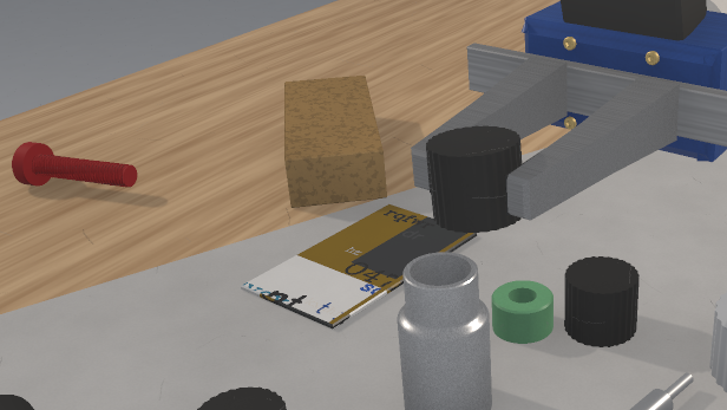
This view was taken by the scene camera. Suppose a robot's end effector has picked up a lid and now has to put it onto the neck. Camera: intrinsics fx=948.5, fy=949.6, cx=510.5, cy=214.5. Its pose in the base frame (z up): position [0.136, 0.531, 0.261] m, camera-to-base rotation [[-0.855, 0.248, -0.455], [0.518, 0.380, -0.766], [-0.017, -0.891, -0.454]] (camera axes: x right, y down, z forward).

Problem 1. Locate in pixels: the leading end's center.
(479, 214)
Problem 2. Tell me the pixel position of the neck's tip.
(440, 269)
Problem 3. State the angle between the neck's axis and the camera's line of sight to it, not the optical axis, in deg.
59.9°
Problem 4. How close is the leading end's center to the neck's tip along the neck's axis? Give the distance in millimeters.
23 mm
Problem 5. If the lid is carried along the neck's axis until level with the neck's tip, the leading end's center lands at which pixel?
(481, 277)
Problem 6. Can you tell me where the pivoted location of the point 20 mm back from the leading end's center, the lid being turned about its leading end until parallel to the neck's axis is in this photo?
(477, 154)
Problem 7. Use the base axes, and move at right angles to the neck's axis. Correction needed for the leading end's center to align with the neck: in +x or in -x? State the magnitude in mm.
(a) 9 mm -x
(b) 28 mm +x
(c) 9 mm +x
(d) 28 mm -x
c
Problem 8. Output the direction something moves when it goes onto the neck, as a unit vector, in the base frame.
[0.00, 0.00, -1.00]
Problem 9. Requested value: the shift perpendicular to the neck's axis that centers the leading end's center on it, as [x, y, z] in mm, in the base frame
[9.0, -11.5, 0.0]
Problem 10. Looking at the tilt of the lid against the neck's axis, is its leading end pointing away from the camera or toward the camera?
Toward
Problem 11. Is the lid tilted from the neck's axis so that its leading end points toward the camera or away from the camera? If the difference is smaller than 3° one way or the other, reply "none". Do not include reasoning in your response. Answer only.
Toward
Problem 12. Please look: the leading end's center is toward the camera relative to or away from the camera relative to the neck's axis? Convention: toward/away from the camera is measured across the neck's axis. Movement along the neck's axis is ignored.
Toward
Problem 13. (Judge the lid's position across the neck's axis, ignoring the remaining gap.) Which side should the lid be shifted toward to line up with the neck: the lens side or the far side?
the far side
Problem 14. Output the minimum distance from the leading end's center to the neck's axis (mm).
15 mm
